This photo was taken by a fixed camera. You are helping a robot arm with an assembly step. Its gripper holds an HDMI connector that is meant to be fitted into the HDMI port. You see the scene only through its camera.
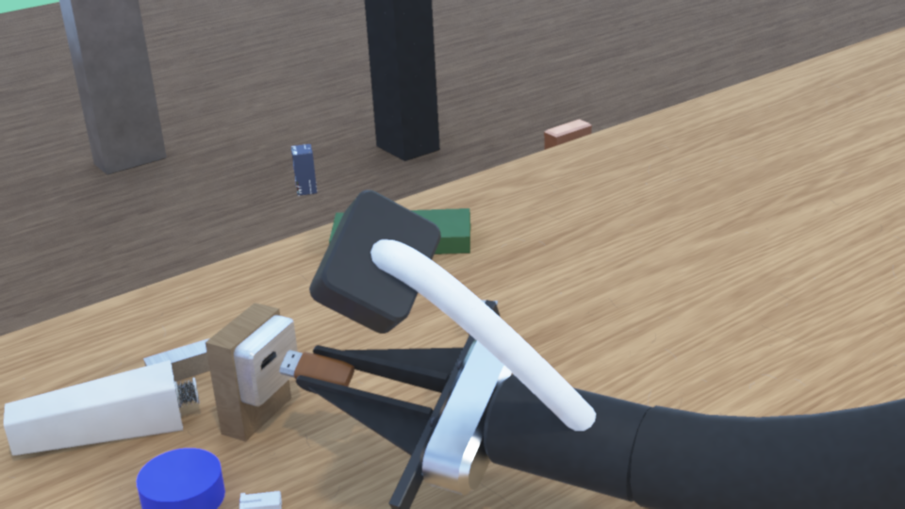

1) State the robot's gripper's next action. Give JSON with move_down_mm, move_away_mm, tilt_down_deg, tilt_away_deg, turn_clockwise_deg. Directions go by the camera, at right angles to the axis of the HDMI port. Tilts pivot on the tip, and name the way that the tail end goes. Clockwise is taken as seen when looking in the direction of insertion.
{"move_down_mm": 1.4, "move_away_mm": 6.3, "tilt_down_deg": 0, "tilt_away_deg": -10, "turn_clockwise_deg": 24}

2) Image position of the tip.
(284, 361)

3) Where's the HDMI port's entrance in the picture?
(268, 359)

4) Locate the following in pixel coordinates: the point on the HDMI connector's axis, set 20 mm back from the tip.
(318, 370)

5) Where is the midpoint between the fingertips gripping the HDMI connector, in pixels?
(306, 366)

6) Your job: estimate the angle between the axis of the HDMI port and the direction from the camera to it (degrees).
57

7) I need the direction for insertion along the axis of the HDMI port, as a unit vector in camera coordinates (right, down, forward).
[-0.89, -0.18, 0.42]

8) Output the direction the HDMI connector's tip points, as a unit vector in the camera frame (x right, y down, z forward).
[-0.94, -0.21, 0.25]

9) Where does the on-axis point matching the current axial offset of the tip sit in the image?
(289, 365)

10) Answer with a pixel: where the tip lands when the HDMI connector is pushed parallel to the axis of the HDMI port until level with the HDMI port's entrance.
(263, 355)

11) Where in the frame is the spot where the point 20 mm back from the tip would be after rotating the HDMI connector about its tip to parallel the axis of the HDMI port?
(315, 369)
